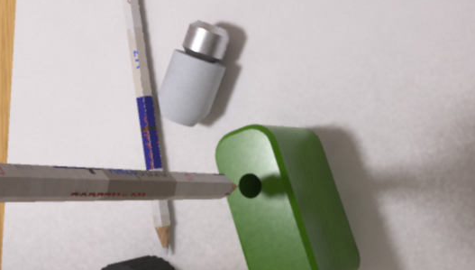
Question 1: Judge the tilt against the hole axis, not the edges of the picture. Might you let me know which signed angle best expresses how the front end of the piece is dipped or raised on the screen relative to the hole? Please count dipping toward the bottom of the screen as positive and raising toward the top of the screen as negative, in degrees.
+3°
